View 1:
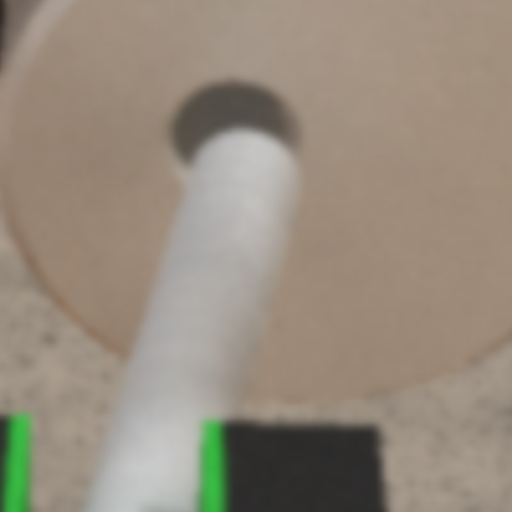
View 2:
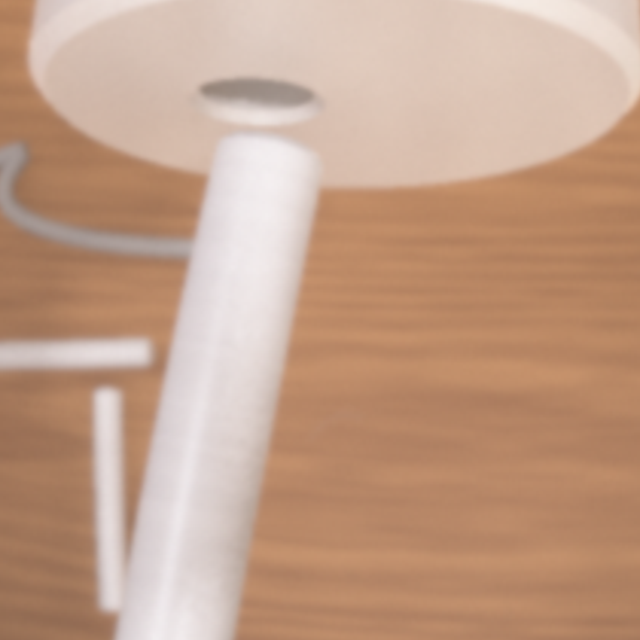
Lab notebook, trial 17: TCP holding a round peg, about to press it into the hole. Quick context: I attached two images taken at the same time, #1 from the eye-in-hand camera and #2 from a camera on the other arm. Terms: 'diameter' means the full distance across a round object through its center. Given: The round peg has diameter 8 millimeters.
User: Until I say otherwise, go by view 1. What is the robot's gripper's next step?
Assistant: Tilt the round peg's rear end 10 deg right and 2 deg away from the camera, pivoting on its tip. Move the round peg 1 mm left and 1 mm toward the camera. Then push it straight in.
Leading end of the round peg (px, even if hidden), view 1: [247, 173]
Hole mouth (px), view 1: [230, 140]
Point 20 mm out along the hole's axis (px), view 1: [235, 302]
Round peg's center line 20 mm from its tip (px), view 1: [202, 331]
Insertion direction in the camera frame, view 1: [0.07, -0.61, 0.79]
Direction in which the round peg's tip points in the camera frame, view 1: [0.24, -0.58, 0.78]
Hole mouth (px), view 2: [256, 102]
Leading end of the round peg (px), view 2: [272, 147]
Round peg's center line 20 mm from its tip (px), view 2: [216, 413]
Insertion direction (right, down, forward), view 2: [-0.02, -0.93, 0.36]
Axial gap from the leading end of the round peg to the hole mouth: 3 mm
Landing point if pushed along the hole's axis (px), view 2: [273, 105]
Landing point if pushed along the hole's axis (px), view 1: [246, 149]
